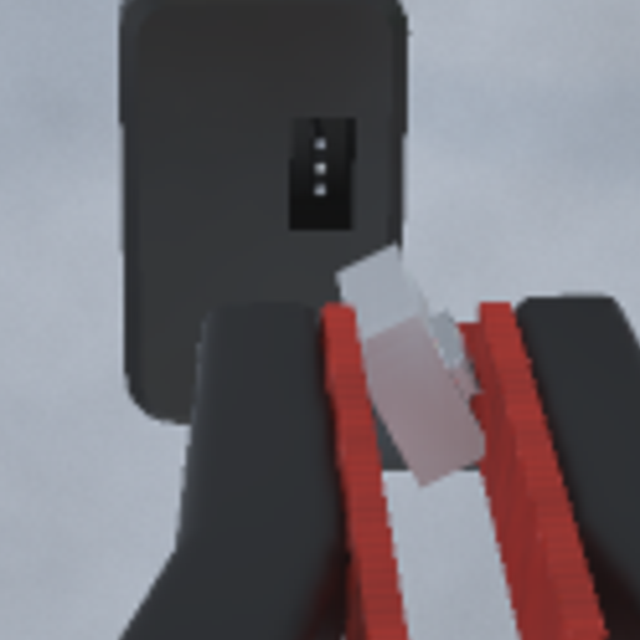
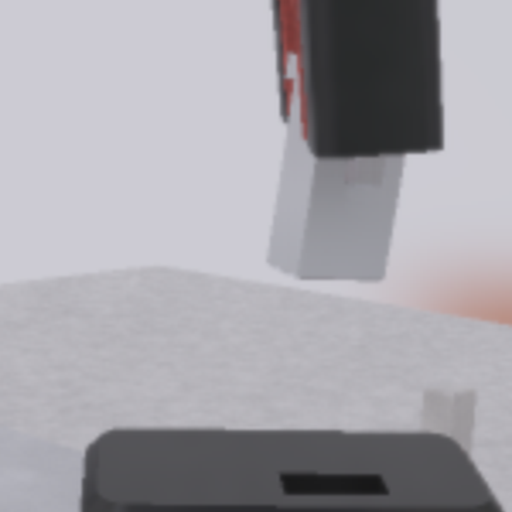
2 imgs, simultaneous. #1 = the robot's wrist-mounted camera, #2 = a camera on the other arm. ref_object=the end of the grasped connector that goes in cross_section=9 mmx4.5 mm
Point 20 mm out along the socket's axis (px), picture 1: (344, 279)
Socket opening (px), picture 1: (322, 174)

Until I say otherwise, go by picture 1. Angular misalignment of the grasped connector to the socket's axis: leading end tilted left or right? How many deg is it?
0 degrees

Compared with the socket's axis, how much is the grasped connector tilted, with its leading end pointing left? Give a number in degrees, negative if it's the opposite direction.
0
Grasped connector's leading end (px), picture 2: (325, 274)
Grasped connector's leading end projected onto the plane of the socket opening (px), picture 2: (310, 499)
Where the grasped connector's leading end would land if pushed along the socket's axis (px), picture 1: (367, 203)
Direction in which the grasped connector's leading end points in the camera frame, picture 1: [0.02, -0.16, 0.99]

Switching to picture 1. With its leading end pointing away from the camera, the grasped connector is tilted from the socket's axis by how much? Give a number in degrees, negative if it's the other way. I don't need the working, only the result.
7

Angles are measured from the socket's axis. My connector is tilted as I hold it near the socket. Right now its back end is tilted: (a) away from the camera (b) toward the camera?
b
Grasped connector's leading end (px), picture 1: (395, 311)

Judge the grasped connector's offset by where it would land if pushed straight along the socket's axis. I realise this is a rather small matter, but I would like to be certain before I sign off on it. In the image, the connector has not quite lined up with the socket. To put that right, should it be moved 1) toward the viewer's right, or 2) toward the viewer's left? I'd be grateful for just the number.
2

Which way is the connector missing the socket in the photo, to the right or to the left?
It's missing it to the right.

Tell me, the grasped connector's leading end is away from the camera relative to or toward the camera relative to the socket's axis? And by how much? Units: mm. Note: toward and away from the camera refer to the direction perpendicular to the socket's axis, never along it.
Away, 3.3 mm

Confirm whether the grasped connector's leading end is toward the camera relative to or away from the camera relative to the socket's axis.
Away

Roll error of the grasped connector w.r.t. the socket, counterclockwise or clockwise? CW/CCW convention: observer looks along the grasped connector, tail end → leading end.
Counterclockwise

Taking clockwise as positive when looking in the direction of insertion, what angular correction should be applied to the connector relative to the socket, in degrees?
28°
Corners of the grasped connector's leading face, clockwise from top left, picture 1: (337, 272), (395, 242), (453, 350), (395, 379)

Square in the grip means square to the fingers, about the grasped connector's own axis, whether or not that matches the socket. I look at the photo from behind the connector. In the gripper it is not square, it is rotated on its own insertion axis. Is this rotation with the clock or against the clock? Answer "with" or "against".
against

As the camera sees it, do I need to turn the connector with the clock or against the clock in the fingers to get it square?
with
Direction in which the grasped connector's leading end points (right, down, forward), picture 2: [-0.14, 0.96, 0.25]
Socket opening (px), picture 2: (333, 483)

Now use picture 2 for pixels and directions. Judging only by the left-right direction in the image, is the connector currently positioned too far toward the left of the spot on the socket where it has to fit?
Yes
